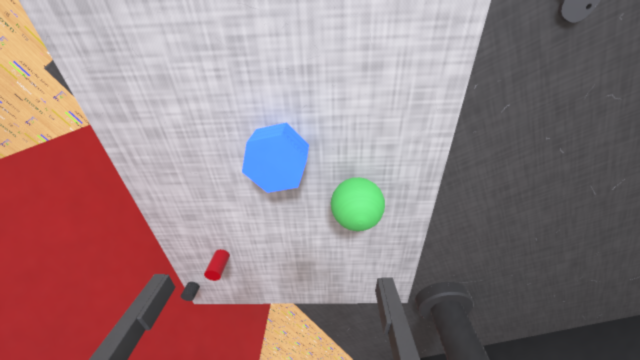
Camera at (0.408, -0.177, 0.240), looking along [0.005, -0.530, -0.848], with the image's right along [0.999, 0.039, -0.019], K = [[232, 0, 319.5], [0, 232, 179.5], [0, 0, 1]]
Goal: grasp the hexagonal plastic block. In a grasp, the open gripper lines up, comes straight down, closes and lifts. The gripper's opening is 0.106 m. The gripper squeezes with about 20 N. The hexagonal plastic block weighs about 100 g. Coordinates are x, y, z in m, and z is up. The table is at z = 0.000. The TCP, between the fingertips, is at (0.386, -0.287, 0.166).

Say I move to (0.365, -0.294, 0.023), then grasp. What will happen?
It's held firmly, and lifts cleanly.

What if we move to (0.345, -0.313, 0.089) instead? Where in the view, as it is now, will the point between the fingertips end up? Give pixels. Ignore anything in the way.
(244, 217)

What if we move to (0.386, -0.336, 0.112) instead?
(289, 259)

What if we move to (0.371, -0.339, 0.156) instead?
(259, 314)

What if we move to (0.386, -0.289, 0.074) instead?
(294, 186)
